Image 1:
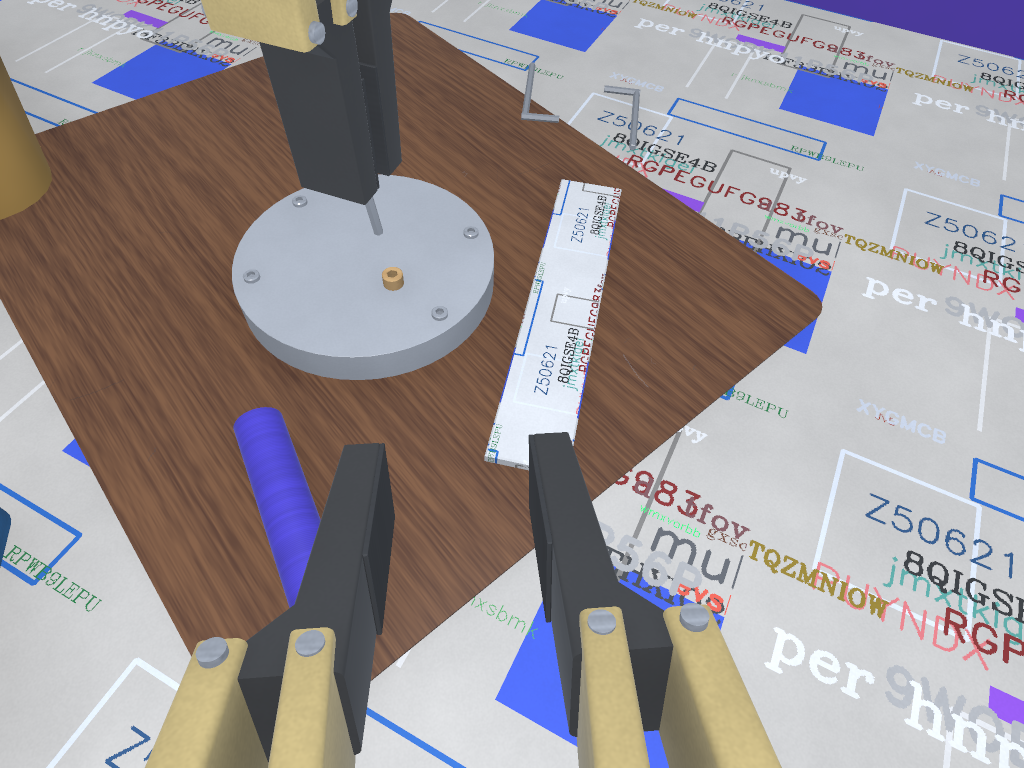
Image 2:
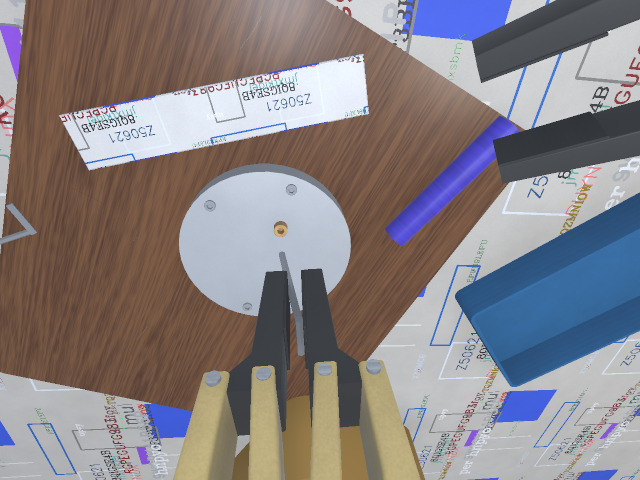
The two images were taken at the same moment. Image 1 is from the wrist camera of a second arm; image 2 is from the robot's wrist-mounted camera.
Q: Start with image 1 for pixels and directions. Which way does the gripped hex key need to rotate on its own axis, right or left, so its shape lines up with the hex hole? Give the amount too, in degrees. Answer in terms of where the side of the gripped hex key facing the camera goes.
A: Hard to tell from this view: probably between 3.0° right and 38.0° right. A closer look or another angle would help.
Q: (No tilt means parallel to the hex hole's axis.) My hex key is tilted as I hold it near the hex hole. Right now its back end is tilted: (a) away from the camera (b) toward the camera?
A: b
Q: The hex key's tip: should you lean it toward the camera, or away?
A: toward
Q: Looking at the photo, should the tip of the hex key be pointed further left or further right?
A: It should be pointed further left.
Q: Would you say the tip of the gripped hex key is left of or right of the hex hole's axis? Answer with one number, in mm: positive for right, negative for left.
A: -2.5
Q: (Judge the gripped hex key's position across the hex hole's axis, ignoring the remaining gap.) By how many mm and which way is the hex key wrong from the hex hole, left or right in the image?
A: 2.5 mm left
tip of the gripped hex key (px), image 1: x=378, y=232
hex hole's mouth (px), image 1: x=392, y=273
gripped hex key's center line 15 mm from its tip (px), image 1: x=369, y=202
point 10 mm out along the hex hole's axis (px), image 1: x=389, y=254
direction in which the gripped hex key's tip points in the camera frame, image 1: [0.04, 0.48, 0.87]
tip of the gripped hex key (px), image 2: x=281, y=253
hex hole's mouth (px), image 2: x=280, y=231
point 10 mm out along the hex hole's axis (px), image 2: x=280, y=240
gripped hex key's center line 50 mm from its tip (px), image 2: x=298, y=319
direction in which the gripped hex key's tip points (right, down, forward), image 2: [-0.23, -0.51, 0.83]
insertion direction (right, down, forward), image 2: [-0.10, -0.50, 0.86]
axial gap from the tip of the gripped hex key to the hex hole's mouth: 20.0 mm
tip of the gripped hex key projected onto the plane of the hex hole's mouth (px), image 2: x=281, y=235
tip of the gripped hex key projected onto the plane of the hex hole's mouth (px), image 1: x=385, y=272
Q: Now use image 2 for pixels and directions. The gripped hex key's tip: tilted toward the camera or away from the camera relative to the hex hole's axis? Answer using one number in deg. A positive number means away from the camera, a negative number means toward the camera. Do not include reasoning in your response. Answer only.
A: -0.7
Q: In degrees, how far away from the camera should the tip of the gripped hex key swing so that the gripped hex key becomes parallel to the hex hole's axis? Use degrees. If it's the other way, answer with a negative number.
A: 0.7
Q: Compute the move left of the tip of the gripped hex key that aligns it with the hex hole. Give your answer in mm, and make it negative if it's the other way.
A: 0.6
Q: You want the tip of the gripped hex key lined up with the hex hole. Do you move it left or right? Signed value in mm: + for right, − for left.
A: -0.6
